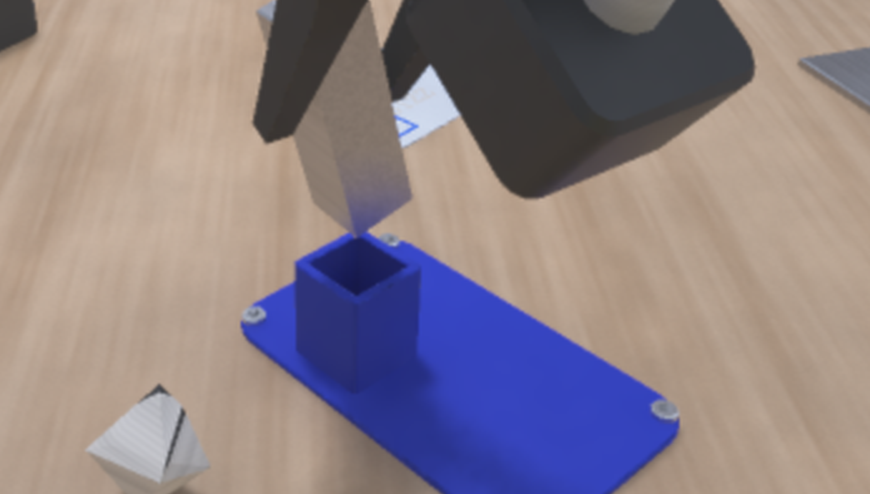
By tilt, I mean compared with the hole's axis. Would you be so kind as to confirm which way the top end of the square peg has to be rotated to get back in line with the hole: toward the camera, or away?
Away
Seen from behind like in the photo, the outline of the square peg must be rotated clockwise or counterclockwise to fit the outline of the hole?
counterclockwise
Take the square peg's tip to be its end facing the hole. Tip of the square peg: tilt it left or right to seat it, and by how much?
Left by 11°
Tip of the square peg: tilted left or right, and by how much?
Right by 11°
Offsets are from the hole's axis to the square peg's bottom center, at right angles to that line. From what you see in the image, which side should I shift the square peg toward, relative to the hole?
The left
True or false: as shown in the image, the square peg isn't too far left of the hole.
True
